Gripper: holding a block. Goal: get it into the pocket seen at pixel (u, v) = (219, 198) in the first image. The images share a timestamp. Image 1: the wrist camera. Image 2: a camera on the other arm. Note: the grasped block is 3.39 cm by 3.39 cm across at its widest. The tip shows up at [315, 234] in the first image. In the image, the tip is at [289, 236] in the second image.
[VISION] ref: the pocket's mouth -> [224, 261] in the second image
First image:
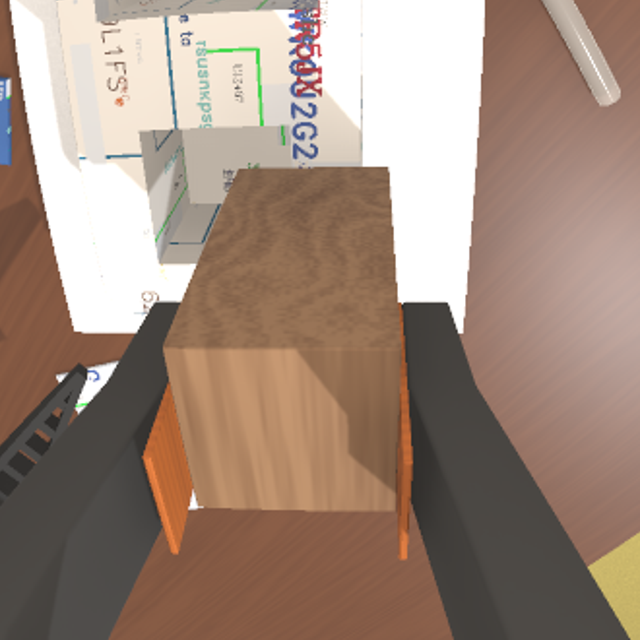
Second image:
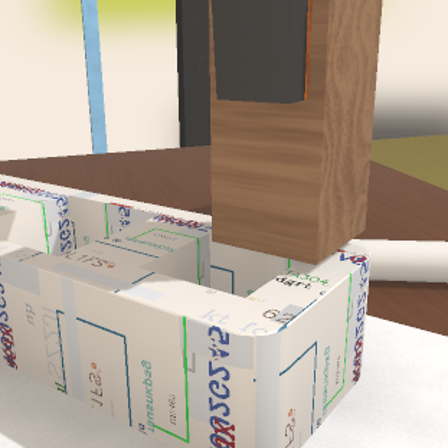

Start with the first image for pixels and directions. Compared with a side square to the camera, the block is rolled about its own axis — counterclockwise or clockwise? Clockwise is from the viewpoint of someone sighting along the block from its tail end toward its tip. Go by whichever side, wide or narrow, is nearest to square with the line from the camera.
counterclockwise
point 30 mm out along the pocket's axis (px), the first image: [191, 259]
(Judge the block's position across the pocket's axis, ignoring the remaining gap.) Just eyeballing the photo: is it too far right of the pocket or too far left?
It's too far right.
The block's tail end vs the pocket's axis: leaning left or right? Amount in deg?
0.0 degrees
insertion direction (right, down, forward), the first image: [0.00, -0.54, 0.84]
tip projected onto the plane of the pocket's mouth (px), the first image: [316, 229]
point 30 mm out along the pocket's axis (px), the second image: [224, 158]
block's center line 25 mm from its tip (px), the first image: [307, 289]
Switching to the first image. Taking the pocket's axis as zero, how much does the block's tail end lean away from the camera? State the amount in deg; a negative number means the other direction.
0.0
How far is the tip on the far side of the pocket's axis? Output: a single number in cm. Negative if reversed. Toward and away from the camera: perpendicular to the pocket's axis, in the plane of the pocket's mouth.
0.07
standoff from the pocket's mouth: 0.25 cm
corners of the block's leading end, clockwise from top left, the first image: [238, 168], [388, 166], [387, 295], [250, 295]
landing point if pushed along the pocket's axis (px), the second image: [289, 243]
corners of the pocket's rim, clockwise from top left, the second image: [138, 267], [209, 233], [309, 254], [245, 298]
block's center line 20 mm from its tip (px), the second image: [291, 172]
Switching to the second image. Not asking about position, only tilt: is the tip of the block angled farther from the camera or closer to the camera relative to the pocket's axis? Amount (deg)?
0.0 degrees
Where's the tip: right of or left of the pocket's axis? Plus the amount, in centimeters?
1.87 cm right
